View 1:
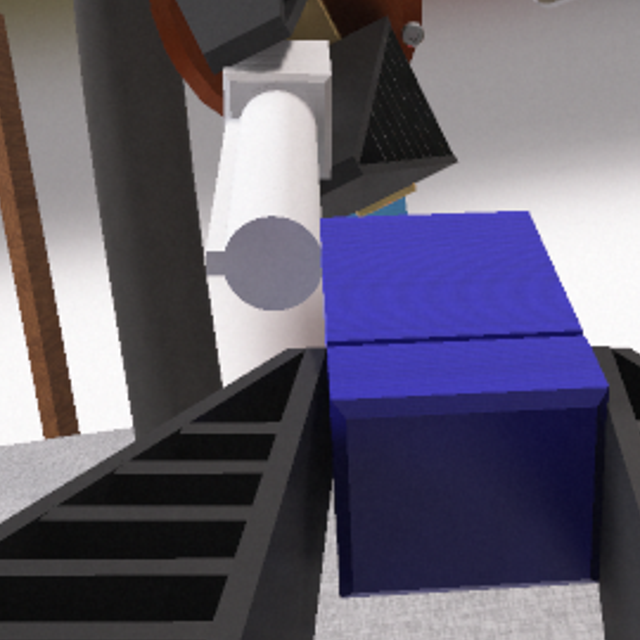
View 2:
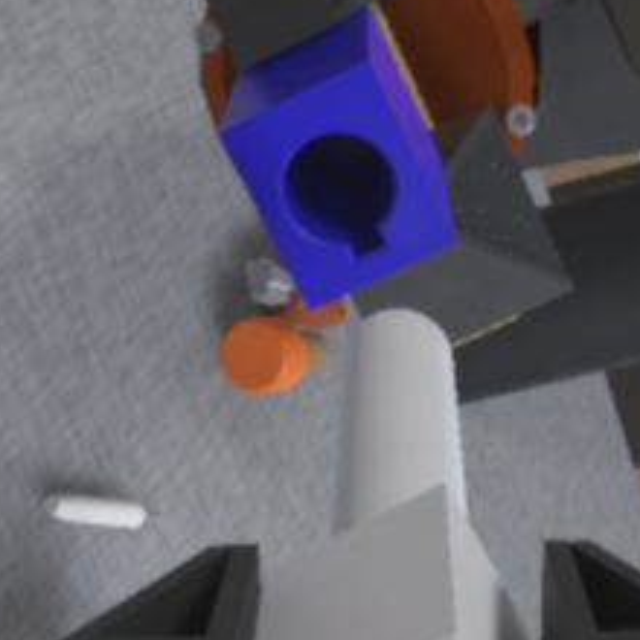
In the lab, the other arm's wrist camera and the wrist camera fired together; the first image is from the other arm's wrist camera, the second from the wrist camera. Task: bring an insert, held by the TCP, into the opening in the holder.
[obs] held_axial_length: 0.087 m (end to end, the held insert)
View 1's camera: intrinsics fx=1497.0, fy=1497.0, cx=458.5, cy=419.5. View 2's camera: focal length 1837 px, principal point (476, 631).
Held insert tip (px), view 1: (273, 264)
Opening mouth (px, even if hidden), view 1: (425, 295)
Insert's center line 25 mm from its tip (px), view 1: (275, 198)
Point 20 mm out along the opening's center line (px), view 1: (411, 233)
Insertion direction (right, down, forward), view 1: [0.10, 0.44, -0.89]
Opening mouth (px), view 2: (338, 189)
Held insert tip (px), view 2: (397, 361)
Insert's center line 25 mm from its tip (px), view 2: (398, 445)
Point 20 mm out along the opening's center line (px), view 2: (335, 235)
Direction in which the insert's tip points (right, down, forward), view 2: [-0.04, -0.44, 0.90]
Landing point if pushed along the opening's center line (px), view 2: (395, 323)
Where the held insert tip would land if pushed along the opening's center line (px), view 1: (272, 309)
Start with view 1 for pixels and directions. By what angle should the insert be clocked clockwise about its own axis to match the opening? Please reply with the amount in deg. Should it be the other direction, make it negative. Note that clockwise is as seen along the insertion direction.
2.5
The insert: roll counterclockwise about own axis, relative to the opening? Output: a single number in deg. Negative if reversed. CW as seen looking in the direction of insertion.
2.5
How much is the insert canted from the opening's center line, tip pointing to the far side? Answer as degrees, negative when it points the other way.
-0.7
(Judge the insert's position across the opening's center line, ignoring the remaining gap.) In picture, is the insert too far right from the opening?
No
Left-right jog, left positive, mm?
-16.2 mm
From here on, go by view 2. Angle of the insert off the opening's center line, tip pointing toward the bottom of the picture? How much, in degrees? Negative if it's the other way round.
-0.1
